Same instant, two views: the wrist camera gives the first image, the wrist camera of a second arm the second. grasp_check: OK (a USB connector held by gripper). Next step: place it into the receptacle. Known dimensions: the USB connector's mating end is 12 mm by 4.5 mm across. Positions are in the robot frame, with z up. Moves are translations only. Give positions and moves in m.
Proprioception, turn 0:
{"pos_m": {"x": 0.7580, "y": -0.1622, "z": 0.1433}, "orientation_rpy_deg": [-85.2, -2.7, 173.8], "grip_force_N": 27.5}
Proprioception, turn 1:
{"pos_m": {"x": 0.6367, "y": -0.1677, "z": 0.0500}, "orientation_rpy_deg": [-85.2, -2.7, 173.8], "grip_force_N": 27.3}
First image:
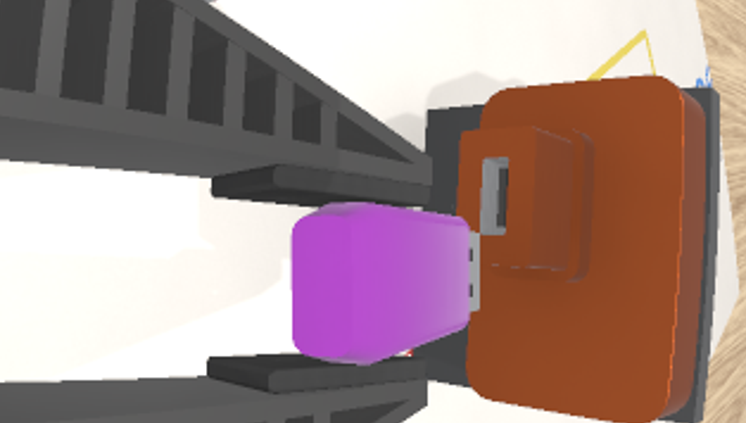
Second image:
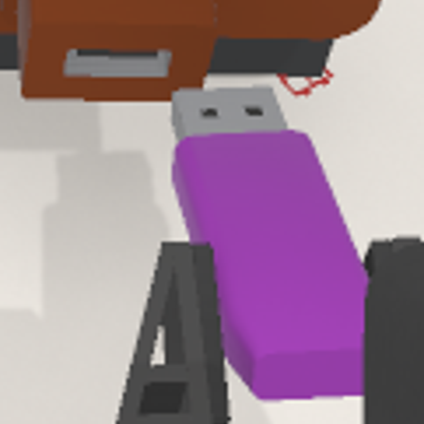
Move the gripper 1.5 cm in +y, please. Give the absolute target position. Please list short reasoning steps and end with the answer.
Now at {"x": 0.6367, "y": -0.1677, "z": 0.0500}
Move by {"x": 0.0000, "y": 0.0150, "z": 0.0000}
x: 0.6367 + 0.0000 = 0.6367
y: -0.1677 + 0.0150 = -0.1527
z: 0.0500 + 0.0000 = 0.0500
Final answer: {"x": 0.6367, "y": -0.1527, "z": 0.0500}
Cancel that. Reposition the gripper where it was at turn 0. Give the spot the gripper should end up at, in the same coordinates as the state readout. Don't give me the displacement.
{"x": 0.7580, "y": -0.1622, "z": 0.1433}
